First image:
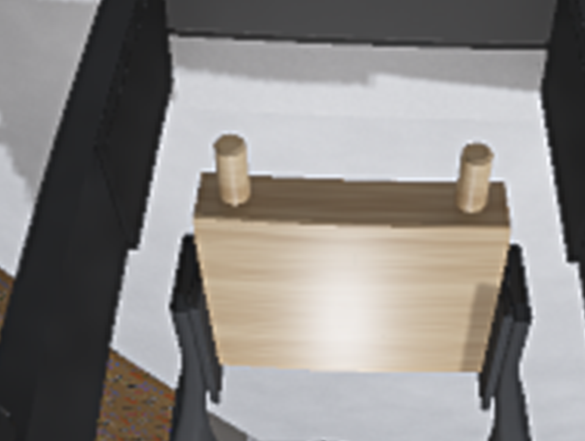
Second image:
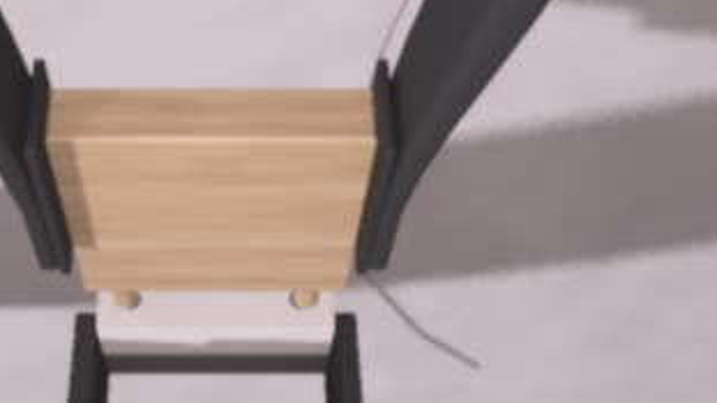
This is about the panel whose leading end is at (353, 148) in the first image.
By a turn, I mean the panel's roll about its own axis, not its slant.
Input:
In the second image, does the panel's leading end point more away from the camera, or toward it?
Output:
away
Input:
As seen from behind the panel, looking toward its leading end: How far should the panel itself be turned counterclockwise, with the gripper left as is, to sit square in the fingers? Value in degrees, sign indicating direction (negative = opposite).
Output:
0
